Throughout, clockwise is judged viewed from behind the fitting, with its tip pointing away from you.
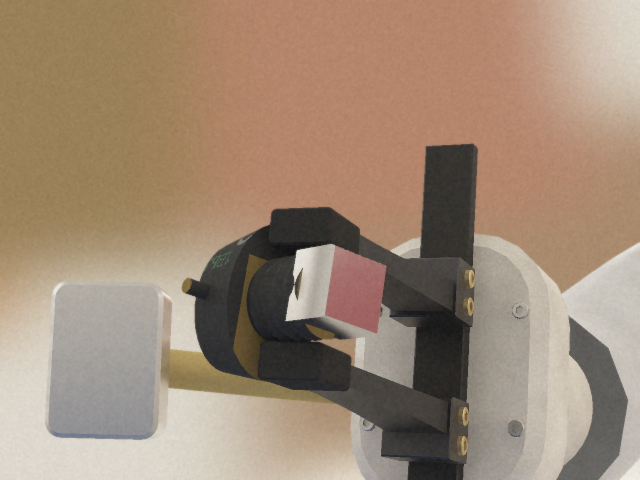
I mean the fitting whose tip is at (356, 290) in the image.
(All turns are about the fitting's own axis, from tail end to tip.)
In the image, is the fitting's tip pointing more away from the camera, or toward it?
toward
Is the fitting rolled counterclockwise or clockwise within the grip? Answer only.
counterclockwise
